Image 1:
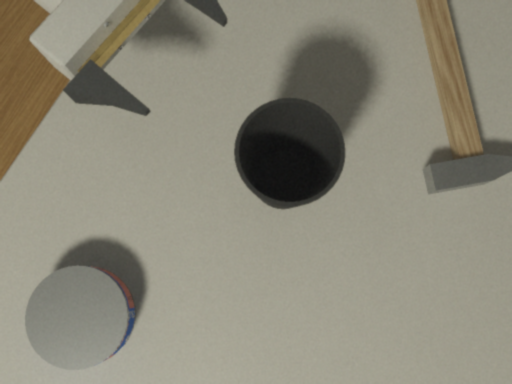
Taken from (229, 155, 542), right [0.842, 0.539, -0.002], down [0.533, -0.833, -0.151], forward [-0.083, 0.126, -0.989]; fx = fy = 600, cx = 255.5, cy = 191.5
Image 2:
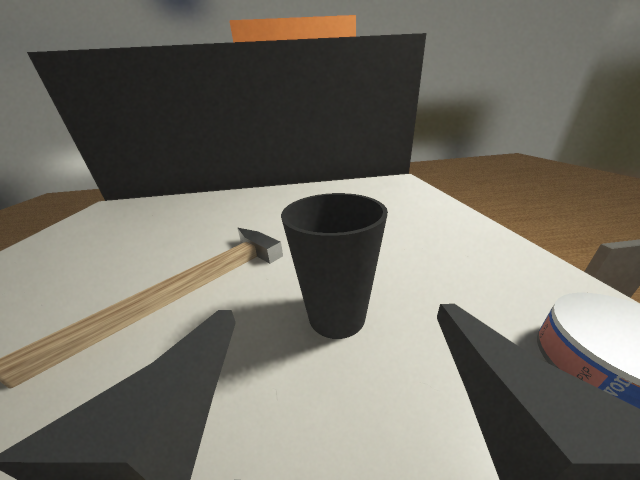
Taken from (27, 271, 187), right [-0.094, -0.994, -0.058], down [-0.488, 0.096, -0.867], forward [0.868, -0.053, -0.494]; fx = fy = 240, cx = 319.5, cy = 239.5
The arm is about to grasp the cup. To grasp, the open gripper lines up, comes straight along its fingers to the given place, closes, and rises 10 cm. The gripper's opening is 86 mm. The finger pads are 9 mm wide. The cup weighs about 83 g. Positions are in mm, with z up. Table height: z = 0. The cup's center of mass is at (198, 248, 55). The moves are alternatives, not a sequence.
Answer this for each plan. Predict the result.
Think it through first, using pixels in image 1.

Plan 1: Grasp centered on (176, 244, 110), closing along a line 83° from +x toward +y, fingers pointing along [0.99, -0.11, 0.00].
Open fingertips: (224, 185) and (297, 97)
Their height above the table: 110 mm
Way in: clear.
The fingers overlap it by 19 mm from their tips.
They meet a corner or a slope.
That's too steep for friction to hold.
Answer: It slips out as the fingers close.

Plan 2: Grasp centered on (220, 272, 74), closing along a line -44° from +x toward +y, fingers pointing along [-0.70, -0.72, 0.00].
Open fingertips: (312, 101) and (339, 204)
Their height above the table: 74 mm
Way in: clear.
The fingers overlap it by 5 mm from their tips.
They only catch its edge, so the first finger pushes it aside.
Answer: A finger catches its edge, and pushes it aside.

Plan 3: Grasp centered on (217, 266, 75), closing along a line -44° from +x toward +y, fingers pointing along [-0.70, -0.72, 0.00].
Open fingertips: (305, 104) and (332, 207)
Their height above the table: 75 mm
Way in: clear.
The fingers overlap it by 11 mm from their tips.
They meet a corner or a slope.
That's too steep for friction to hold.
Answer: It slips out as the fingers close.

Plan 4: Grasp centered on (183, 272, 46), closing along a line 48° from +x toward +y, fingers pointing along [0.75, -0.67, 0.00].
Open fingertips: (236, 150) and (334, 123)
Their height above the table: 46 mm
Way in: clear.
The fingers overlap it by 7 mm from their tips.
They only catch its edge, so the first finger pushes it aside.
Answer: A finger catches its edge, and pushes it aside.

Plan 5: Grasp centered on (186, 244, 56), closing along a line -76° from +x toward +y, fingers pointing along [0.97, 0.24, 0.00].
Open fingertips: (253, 211) and (286, 114)
Their height above the table: 56 mm
Way in: clear.
The fingers overlap it by 21 mm from their tips.
Width at the pads: 62 mm
Once gripped, the pads press on it about 20° from head-on.
Weight: about 83 g
Center of mass: (285, 167)
The pads can hold that.
Answer: It's held firmly, and lifts cleanly.
